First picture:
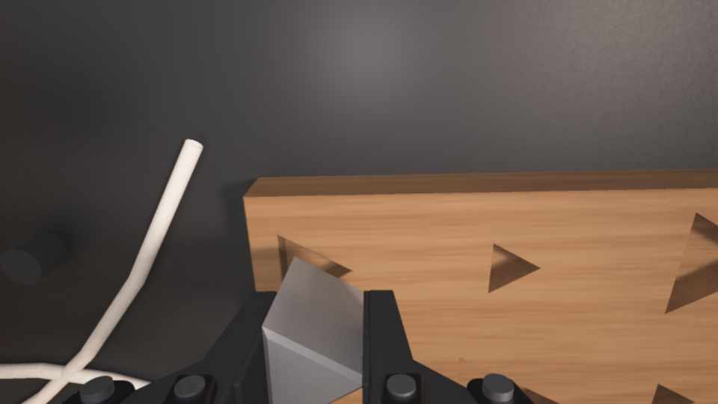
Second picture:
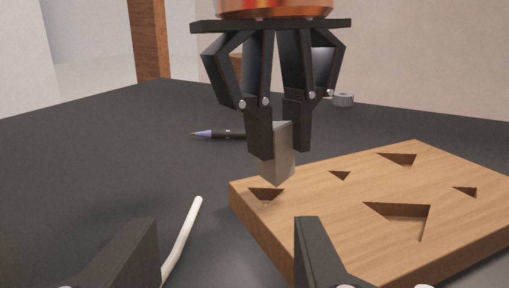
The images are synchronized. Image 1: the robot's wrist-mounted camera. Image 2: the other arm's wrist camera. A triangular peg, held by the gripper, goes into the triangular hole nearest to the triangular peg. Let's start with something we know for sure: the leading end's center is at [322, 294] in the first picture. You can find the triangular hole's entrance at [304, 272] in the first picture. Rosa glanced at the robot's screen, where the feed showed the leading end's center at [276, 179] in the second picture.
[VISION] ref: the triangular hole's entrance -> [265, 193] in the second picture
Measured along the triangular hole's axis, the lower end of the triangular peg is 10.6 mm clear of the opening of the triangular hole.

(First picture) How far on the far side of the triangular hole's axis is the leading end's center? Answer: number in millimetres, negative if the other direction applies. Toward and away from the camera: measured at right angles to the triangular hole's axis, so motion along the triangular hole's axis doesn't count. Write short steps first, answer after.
The first picture: leading end at [322, 294], triangular hole at [304, 272]
The second picture: leading end at [276, 179], triangular hole at [265, 193]
Let g be the gap along the axis, d the offset away from the first picture's camera, and s the offset to the right in the first picture
s ≈ 7.2 mm
In the first picture it looks 5.5 mm out along the axis: 0.53 g + 0.85 d - 0.04 s = 5.5
In the second picture it looks 9.9 mm out along the axis: 0.85 g - 0.51 d + 0.14 s = 9.9
Solving: g = 10.6 mm, d = 0.2 mm
Answer: 0.2
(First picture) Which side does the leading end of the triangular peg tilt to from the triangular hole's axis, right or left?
Right
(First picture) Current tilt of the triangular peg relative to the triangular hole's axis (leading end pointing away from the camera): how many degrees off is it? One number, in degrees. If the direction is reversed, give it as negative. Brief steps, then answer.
If it were straight, the triangular peg would be seen about 35° from end-on
It's seen about 28° from end-on
Its tail end leans 35 - 28 = 7° towards the camera, so its leading end points away from the camera
Answer: 7
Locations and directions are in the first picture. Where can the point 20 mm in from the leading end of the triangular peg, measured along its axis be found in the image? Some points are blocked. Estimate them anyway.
[314, 331]
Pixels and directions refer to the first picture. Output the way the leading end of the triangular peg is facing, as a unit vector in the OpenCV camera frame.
[0.02, -0.25, 0.97]
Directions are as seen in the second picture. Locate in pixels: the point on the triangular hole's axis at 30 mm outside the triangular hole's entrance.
[267, 155]
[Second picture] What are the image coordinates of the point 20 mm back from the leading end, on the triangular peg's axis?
[275, 152]
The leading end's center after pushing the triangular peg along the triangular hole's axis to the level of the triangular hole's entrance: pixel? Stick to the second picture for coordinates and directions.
[275, 192]
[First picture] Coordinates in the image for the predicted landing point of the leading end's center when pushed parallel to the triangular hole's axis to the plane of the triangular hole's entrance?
[325, 276]
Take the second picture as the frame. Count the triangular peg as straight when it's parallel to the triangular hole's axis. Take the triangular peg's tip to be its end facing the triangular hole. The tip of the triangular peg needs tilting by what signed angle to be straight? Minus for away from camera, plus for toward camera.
-6°
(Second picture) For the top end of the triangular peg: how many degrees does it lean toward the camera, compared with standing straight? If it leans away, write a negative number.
-6°
